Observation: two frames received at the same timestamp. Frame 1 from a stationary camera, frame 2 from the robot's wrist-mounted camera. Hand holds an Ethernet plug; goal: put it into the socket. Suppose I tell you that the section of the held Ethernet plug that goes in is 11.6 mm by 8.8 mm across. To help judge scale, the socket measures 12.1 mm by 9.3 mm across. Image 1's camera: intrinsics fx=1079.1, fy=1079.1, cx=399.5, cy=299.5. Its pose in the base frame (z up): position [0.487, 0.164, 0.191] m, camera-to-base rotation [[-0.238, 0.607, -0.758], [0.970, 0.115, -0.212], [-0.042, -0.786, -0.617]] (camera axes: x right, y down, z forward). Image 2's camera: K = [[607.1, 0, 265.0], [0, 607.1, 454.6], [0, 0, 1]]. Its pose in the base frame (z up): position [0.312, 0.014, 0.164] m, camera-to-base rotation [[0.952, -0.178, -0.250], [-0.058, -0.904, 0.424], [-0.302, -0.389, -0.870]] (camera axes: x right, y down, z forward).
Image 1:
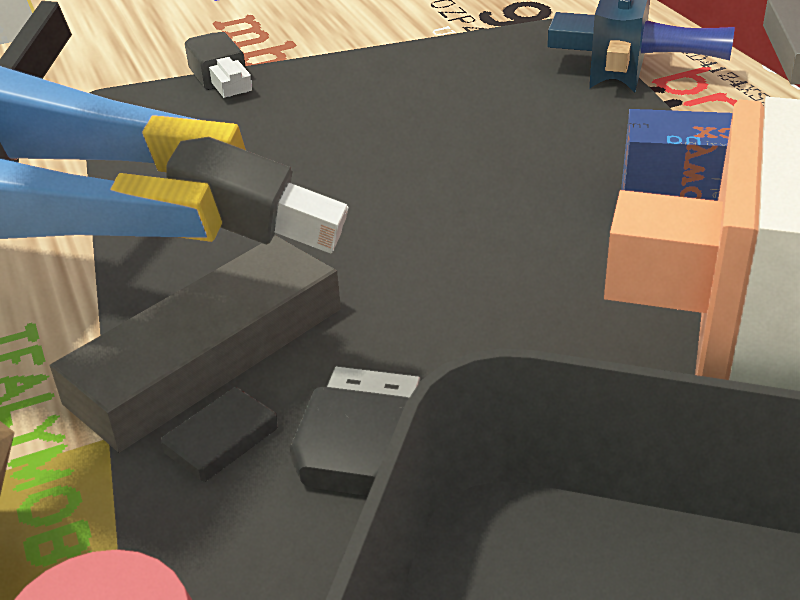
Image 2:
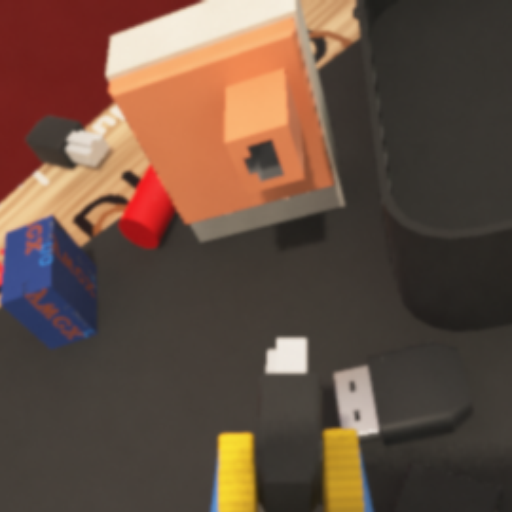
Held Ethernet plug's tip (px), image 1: [339, 229]
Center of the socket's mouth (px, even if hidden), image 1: [611, 244]
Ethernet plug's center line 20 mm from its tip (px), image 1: [261, 200]
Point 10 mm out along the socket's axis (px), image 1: [567, 238]
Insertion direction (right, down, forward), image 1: [0.96, 0.14, -0.24]
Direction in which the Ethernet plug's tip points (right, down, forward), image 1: [0.94, 0.35, -0.03]
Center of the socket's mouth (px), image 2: [266, 161]
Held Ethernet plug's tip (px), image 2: [291, 357]
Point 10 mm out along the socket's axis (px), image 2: [266, 187]
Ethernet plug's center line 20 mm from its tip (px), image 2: [290, 418]
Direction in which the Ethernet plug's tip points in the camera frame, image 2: [0.05, -0.75, 0.66]
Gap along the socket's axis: 63 mm
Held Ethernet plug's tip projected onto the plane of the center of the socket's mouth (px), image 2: [282, 165]
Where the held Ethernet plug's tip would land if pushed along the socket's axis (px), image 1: [608, 264]

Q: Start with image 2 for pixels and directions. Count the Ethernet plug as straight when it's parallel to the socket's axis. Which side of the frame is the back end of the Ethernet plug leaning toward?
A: Left

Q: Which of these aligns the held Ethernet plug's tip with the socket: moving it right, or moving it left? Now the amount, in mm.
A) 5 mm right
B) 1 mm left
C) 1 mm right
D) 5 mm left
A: D

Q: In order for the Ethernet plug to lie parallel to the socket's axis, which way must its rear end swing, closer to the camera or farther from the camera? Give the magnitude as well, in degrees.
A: 17° farther

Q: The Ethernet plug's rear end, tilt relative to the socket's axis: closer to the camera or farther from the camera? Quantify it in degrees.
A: 17° closer

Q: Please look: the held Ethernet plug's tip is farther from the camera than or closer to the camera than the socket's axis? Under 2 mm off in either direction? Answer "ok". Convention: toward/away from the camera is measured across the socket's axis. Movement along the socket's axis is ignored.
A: ok

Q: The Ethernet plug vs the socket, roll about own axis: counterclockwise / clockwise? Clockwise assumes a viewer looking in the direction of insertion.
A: Clockwise

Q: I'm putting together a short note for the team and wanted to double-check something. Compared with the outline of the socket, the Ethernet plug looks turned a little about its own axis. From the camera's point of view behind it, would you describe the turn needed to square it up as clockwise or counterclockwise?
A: Counterclockwise
